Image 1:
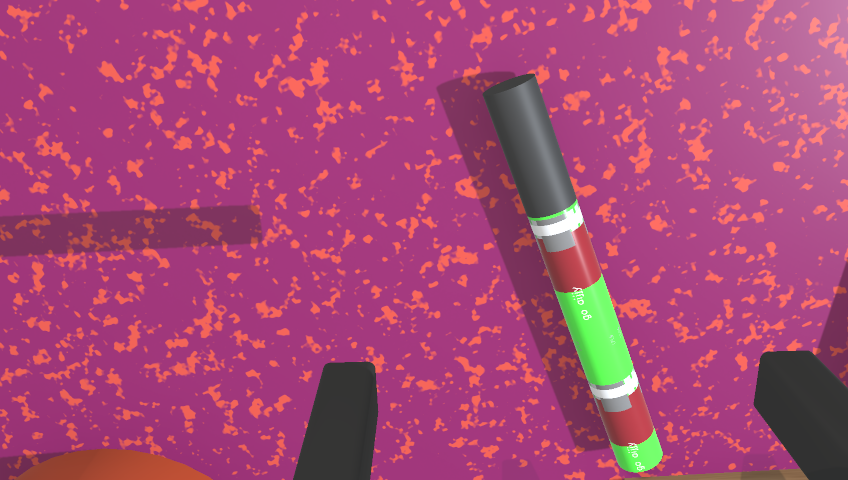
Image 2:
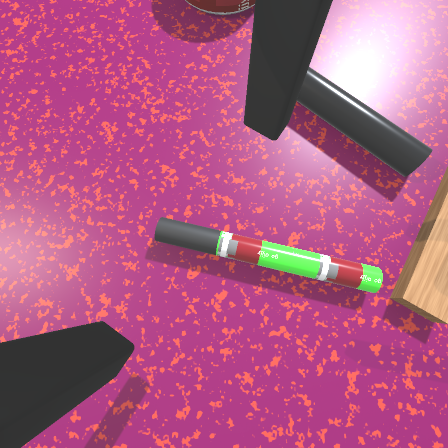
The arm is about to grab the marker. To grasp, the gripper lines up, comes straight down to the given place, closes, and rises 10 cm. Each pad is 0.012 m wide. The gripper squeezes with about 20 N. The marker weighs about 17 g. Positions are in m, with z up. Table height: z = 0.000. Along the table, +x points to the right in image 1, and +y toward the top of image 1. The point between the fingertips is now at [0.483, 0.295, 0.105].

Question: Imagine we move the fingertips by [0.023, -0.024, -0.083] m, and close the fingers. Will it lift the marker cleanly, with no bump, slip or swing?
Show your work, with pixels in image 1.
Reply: Open fingertips: [473, 307] and [703, 301]
Their height above the table: 0.022 m
Way in: clear.
Between the pads: nothing. They close 0.006 m short of it.
Answer: No

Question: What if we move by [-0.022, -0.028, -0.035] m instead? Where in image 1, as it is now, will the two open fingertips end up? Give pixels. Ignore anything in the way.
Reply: [299, 408] and [584, 402]

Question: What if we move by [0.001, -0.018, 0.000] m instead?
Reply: [386, 465] and [746, 457]

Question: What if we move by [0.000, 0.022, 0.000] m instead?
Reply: [374, 278] and [773, 267]

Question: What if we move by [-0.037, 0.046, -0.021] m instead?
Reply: [188, 121] and [550, 109]

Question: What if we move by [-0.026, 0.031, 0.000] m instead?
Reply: [224, 232] and [630, 220]

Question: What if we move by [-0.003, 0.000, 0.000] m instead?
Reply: [359, 386] and [735, 377]

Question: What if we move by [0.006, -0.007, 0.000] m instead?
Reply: [409, 417] and [780, 408]
